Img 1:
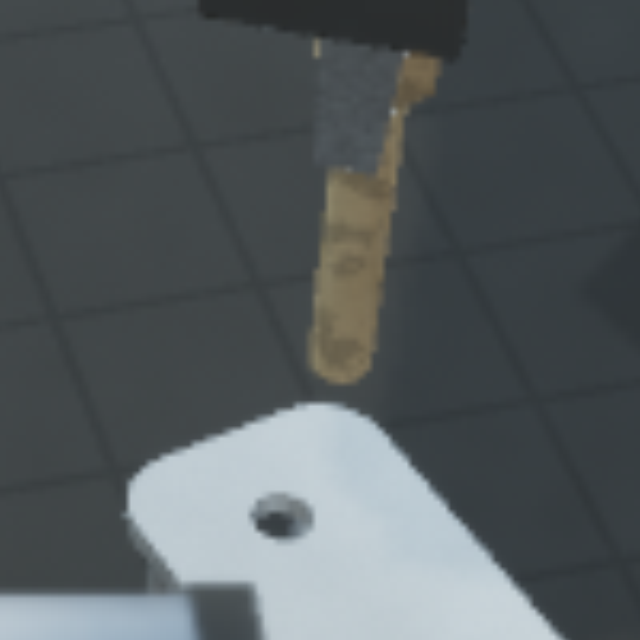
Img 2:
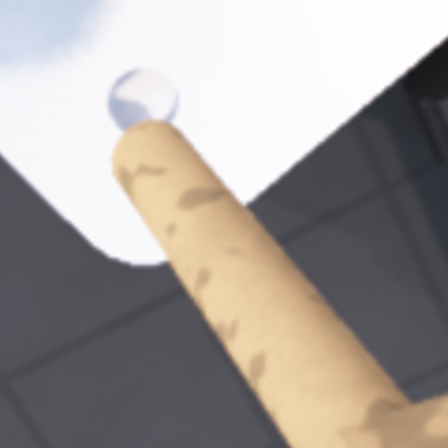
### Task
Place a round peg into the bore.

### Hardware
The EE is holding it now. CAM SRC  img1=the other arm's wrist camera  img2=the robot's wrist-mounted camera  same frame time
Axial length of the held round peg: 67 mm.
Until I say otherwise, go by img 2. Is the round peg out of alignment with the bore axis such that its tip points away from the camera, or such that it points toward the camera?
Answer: Toward
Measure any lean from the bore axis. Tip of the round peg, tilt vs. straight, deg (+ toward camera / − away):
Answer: 2.8°
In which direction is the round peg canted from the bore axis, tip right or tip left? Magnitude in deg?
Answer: 10.0° left
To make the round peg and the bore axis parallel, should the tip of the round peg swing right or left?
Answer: Right
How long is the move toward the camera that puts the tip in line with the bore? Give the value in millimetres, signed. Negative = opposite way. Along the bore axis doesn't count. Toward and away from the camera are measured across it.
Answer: -3
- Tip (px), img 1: (340, 357)
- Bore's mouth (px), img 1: (282, 516)
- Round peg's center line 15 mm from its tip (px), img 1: (352, 259)
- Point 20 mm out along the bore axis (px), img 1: (303, 368)
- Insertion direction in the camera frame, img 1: [-0.01, 0.72, 0.69]
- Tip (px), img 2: (150, 158)
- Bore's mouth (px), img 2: (143, 102)
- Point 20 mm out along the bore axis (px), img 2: (166, 193)
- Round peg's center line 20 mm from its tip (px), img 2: (244, 284)
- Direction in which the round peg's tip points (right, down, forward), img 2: [-0.25, -0.46, 0.85]
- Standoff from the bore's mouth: 21 mm
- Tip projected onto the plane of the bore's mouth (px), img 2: (129, 66)
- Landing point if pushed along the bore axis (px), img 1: (316, 514)
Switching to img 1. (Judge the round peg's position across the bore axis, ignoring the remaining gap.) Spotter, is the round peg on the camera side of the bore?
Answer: No
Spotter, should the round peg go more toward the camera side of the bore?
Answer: Yes
